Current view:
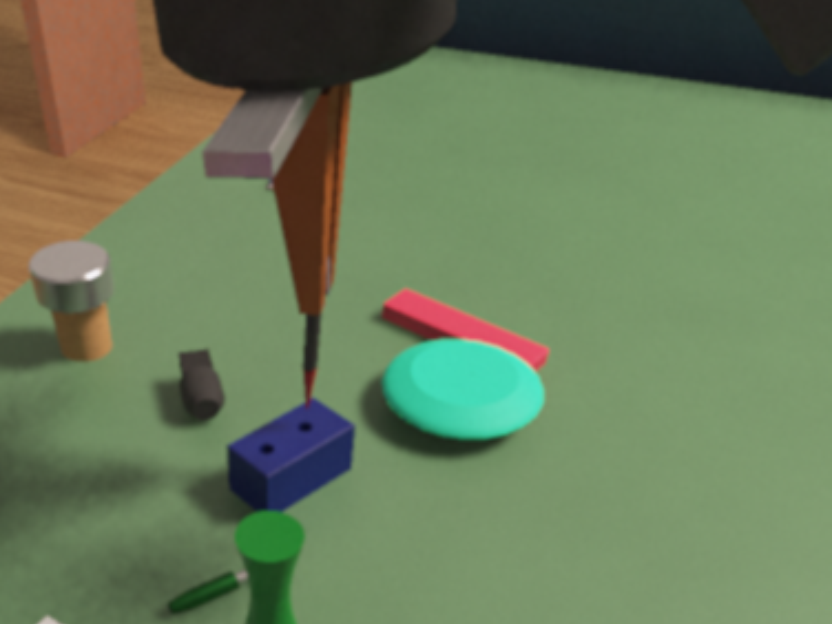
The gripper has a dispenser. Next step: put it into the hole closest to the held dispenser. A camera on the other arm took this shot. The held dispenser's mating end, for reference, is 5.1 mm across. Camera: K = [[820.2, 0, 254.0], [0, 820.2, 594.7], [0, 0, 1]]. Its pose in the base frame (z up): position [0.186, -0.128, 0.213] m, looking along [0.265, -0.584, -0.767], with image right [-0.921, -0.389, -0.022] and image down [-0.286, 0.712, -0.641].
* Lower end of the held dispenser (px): [307, 408]
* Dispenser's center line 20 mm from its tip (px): [310, 360]
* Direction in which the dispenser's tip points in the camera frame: [-0.01, 0.62, 0.78]
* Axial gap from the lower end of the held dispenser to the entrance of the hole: 7.5 mm
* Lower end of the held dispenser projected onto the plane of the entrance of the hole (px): [306, 424]
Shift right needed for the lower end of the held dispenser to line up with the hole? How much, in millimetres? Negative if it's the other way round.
-0.5
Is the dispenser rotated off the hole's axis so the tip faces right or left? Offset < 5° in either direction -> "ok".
ok
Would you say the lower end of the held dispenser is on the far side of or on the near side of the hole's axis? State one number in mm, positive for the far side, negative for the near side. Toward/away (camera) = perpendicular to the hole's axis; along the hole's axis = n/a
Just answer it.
1.3
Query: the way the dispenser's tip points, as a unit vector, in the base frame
[0.04, -0.01, -1.00]
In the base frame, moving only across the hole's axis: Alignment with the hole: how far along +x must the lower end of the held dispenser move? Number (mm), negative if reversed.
0.1
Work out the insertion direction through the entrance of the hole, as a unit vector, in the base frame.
[0.00, 0.00, -1.00]
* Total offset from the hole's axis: 1.4 mm
